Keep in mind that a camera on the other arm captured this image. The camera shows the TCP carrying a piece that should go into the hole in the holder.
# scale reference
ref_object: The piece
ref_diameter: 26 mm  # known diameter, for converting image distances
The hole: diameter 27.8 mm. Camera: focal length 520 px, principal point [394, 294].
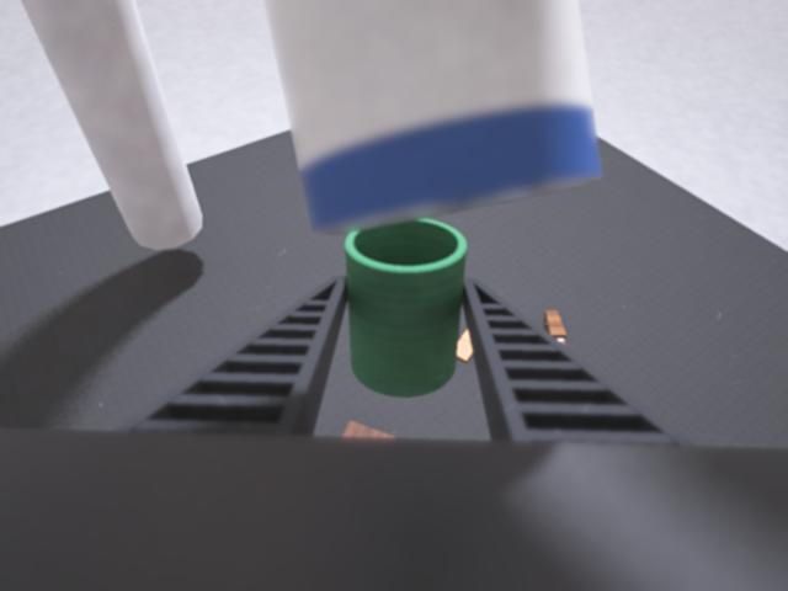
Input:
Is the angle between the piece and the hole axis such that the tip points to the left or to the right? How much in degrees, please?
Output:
13 degrees right
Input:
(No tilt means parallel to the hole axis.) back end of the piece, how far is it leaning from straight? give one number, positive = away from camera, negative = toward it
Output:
+24°
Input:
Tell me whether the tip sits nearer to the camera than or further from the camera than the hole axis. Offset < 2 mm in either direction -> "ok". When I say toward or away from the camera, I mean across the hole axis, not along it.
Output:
Nearer
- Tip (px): [452, 210]
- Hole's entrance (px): [405, 240]
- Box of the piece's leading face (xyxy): [314, 180, 601, 237]
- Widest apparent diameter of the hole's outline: 106 px
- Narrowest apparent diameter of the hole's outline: 46 px
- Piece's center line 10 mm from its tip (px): [433, 100]
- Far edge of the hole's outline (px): [407, 219]
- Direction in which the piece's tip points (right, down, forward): [0.19, 0.97, 0.12]
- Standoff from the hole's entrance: 41.3 mm
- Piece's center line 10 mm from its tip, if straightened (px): [460, 97]
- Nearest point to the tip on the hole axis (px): [409, 71]
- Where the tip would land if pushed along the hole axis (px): [432, 497]
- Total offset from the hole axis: 78.2 mm
